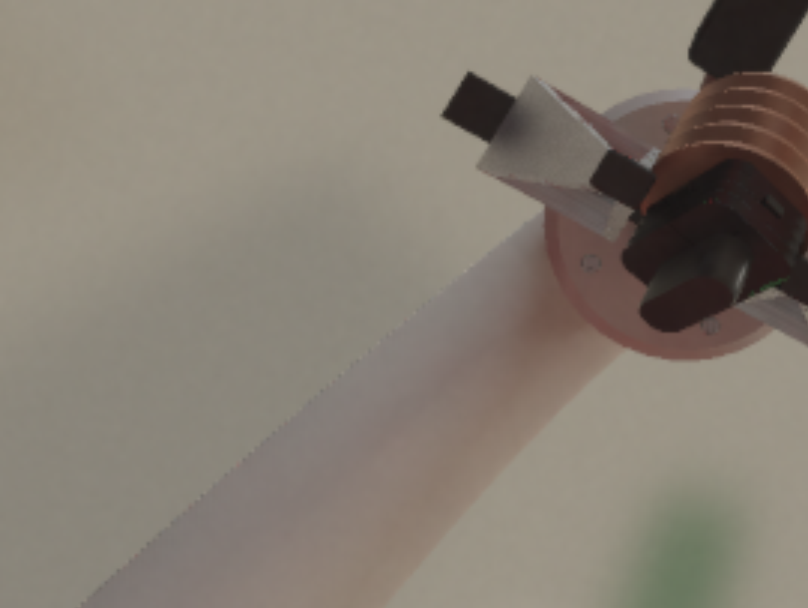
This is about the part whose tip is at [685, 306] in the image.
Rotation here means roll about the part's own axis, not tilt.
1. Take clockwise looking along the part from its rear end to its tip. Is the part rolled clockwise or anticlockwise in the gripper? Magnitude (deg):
18.7 degrees anticlockwise
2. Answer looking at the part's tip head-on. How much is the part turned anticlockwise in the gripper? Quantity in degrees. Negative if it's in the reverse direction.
-18.7
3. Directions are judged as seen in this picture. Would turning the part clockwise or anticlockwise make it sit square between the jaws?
anticlockwise
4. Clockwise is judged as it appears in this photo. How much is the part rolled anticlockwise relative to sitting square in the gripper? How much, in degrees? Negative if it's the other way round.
-18.7
